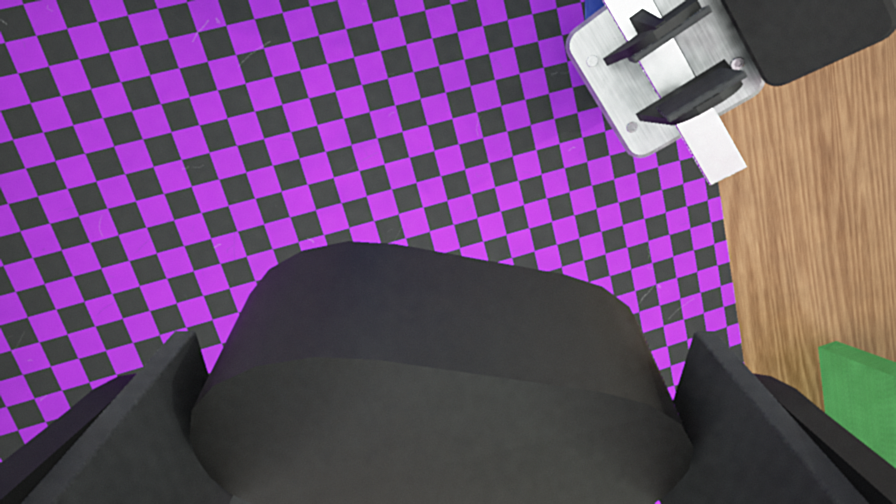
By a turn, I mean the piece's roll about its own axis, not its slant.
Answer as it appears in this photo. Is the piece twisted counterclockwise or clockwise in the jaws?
clockwise
